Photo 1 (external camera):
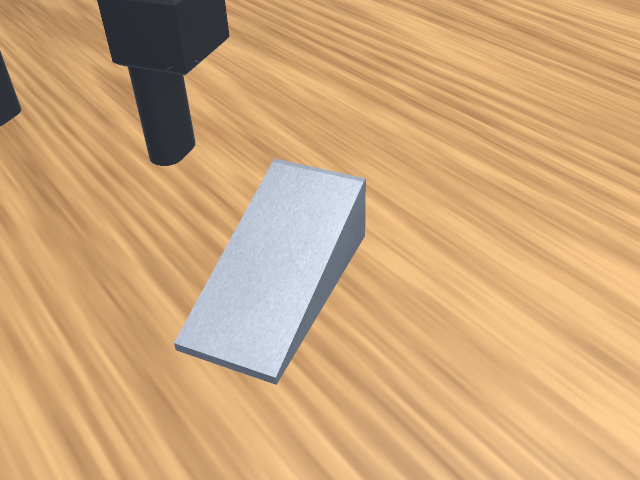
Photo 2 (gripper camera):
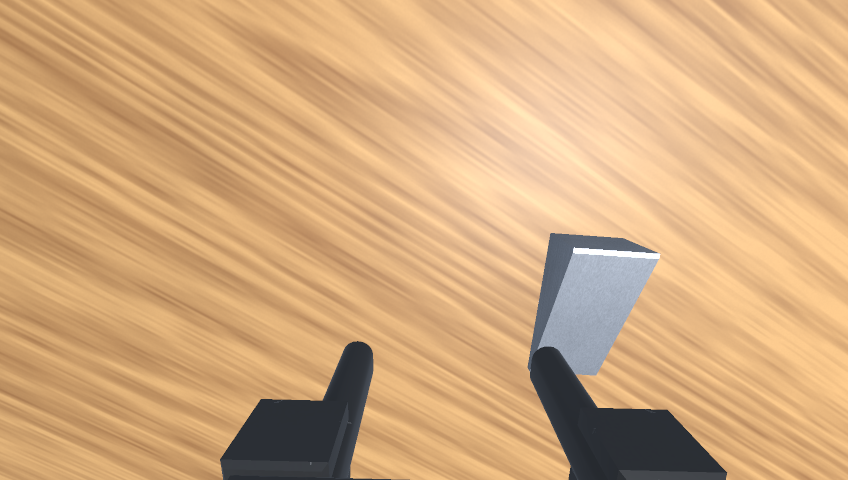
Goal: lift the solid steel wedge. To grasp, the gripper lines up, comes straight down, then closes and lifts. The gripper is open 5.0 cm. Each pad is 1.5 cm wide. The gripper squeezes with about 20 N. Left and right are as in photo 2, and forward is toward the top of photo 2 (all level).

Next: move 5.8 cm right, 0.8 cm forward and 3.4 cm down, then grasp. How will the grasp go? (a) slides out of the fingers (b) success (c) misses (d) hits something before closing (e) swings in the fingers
b

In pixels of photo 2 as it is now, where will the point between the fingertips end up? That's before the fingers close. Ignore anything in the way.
[586, 296]

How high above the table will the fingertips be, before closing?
0.9 cm
